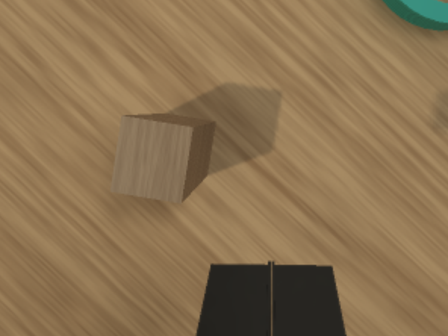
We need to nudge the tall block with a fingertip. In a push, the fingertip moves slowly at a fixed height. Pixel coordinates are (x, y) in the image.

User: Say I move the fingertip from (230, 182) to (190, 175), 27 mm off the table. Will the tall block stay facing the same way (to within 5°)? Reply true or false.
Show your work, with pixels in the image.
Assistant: In the image, it goes mostly left.
The center of mass is at (171, 150). Projected to the push's height, it's at (177, 148).
The push's line passes below the center of mass.
Pushing left, below the center of mass, turns it clockwise.
Answer: false
